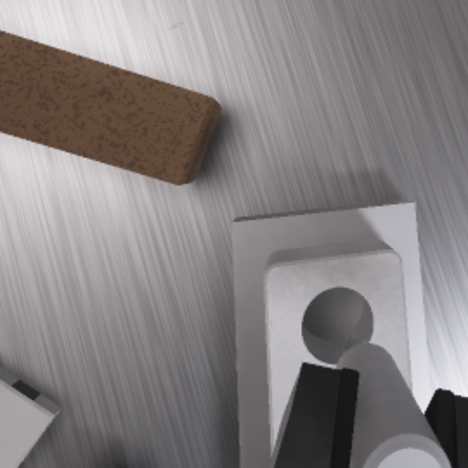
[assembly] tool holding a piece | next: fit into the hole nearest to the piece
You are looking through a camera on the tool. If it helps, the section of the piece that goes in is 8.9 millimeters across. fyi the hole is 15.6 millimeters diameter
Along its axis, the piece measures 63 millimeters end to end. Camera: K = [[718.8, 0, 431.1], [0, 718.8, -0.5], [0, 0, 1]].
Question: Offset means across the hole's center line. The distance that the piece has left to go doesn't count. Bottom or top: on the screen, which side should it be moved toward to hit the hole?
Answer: bottom

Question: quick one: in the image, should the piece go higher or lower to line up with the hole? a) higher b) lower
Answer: b

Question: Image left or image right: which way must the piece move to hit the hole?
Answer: Image left

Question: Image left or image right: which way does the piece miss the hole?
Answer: Image right
